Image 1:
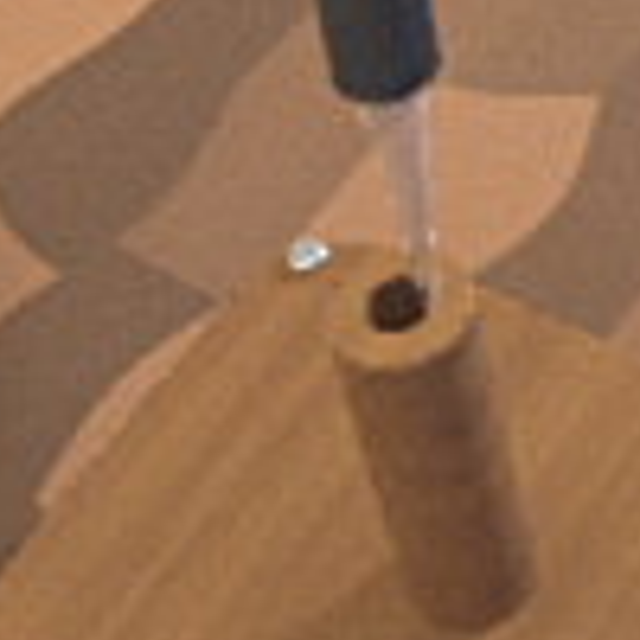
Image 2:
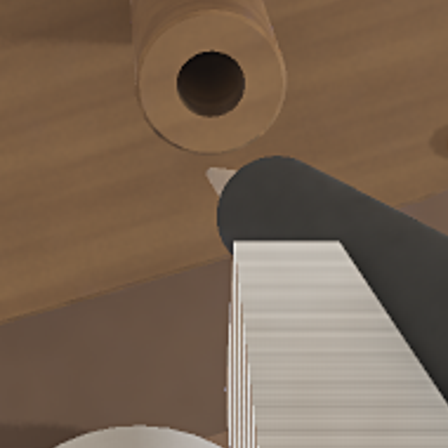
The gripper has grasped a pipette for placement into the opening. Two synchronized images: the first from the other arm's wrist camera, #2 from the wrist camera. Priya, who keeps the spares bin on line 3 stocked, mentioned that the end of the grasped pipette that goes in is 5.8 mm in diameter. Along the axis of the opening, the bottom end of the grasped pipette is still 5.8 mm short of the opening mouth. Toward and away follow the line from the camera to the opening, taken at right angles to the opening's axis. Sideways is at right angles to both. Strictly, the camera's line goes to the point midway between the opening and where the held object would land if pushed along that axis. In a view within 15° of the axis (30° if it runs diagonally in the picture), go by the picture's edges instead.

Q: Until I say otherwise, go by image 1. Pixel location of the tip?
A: (432, 309)
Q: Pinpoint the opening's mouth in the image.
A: (397, 304)
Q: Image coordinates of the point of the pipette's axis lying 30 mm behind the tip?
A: (379, 32)
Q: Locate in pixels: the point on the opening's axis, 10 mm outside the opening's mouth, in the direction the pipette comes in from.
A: (378, 236)
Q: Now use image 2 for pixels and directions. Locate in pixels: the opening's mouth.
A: (210, 84)
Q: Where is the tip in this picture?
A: (212, 173)
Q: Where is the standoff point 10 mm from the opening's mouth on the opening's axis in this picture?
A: (216, 112)
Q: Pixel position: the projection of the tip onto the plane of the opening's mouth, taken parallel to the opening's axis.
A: (209, 155)
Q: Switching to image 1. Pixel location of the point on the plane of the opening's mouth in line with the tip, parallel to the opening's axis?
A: (442, 348)
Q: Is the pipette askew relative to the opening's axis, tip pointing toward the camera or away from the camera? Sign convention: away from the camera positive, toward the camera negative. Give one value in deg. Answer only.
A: -12
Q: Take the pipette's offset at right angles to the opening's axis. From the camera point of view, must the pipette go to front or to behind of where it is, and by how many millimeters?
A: To behind, 6.2 mm
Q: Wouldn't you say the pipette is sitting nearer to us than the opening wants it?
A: Yes
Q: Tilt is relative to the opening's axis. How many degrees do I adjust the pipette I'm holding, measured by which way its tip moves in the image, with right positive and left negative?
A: 3°
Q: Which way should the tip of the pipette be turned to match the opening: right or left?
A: Right
